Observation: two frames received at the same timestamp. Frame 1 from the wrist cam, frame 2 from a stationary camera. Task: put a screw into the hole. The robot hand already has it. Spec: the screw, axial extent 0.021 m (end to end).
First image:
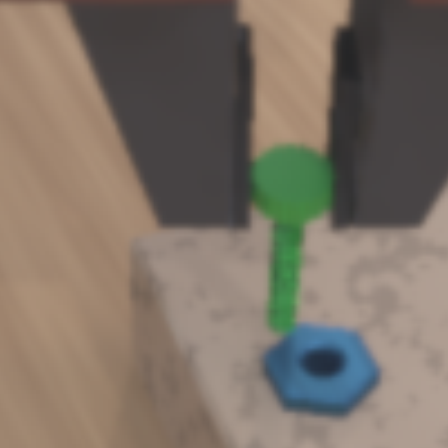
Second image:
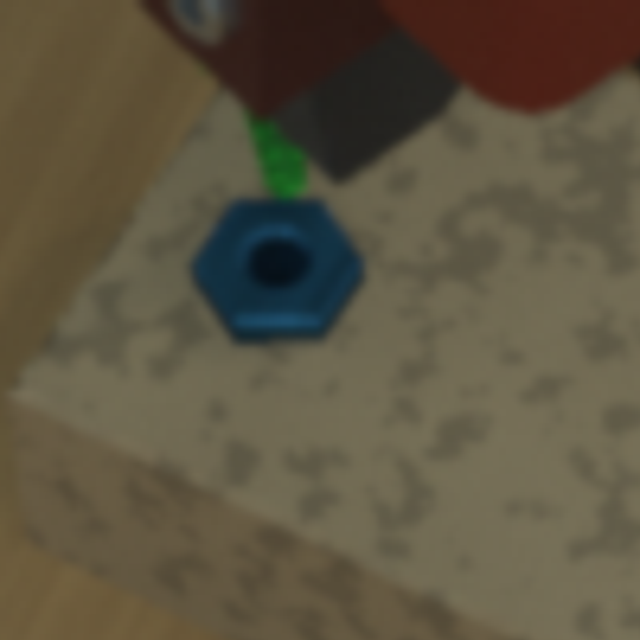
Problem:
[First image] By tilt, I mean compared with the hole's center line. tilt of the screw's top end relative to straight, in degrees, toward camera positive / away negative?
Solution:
+7.5°
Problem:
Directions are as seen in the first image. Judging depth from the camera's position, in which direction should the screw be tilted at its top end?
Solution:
Away from the camera's position
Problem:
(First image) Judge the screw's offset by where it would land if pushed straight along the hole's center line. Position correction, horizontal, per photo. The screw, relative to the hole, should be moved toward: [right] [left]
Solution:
Right
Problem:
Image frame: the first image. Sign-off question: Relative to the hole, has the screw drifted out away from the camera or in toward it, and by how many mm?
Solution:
Out away from the camera, 4 mm
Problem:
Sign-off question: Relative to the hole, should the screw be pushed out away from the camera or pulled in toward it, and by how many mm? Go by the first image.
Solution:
In toward the camera, 4 mm
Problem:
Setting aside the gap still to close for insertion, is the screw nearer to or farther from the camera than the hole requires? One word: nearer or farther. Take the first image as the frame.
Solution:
farther
